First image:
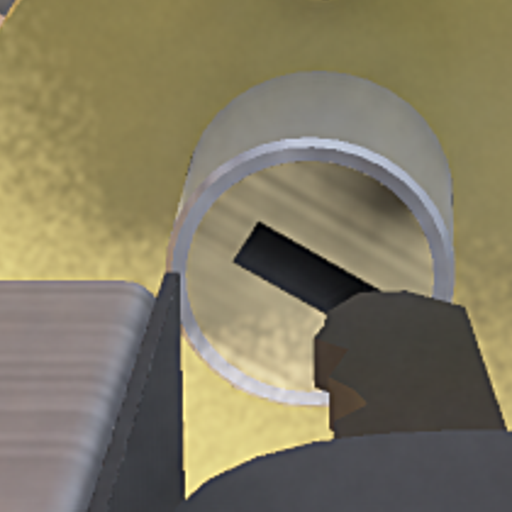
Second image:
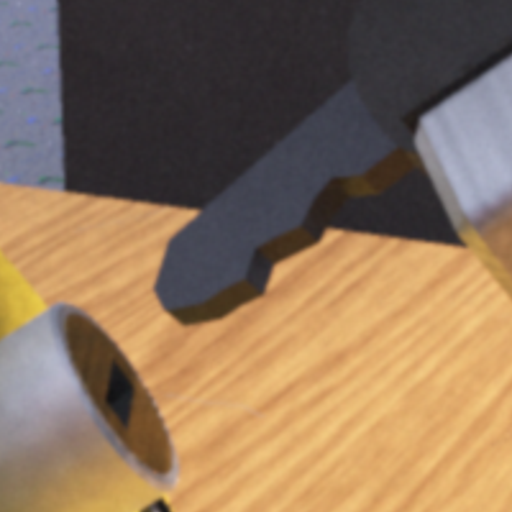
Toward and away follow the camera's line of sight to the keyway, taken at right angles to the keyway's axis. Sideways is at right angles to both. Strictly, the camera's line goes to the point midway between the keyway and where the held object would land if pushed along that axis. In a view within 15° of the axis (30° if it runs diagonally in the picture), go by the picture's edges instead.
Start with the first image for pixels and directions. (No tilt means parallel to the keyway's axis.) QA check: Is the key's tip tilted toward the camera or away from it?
The tip is tilted 5° away from the camera.

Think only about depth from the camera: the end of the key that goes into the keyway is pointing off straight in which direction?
Away from the camera

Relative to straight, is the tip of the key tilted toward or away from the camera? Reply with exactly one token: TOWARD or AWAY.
AWAY

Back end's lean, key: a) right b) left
a

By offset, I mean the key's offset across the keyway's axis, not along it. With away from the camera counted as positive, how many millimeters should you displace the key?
0.8 mm

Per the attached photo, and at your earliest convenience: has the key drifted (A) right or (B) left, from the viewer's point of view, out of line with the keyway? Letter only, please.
A

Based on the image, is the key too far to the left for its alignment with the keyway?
No

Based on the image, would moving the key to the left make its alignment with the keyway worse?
No

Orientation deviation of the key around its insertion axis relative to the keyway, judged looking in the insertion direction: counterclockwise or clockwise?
counterclockwise

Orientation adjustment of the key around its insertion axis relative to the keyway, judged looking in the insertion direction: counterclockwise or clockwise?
clockwise
